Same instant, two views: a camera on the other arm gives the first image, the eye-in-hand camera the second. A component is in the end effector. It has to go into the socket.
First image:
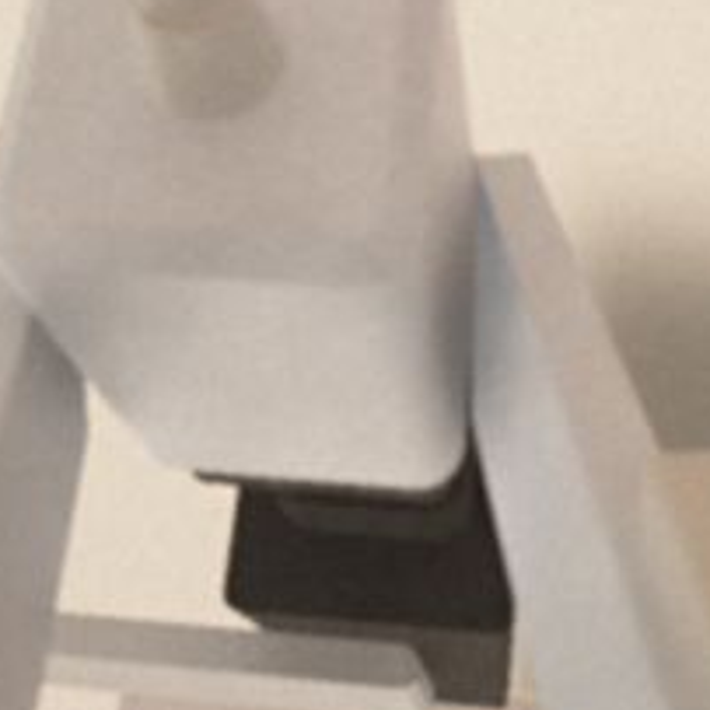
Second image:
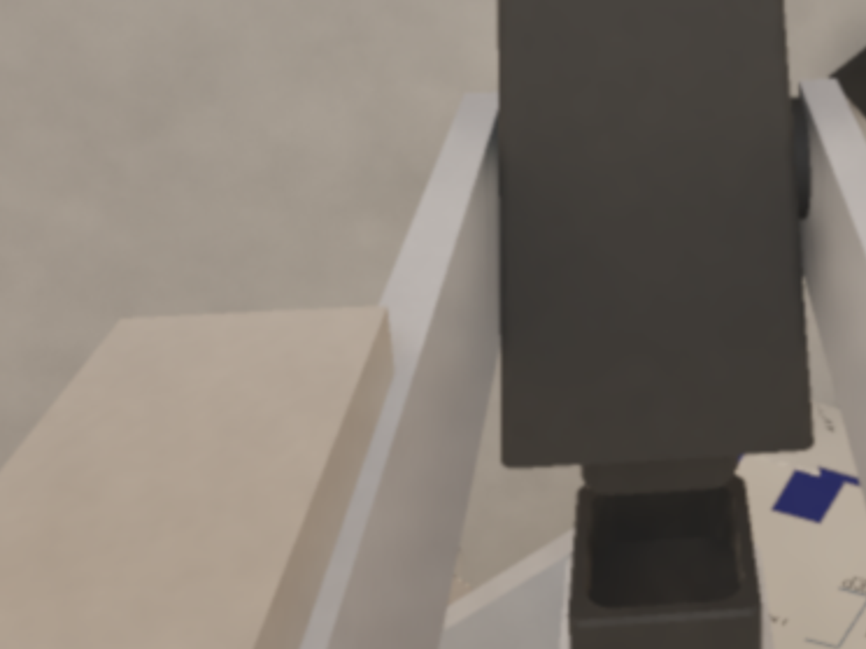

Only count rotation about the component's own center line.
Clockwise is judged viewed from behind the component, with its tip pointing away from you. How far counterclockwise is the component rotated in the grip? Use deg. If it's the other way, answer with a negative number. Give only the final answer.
0
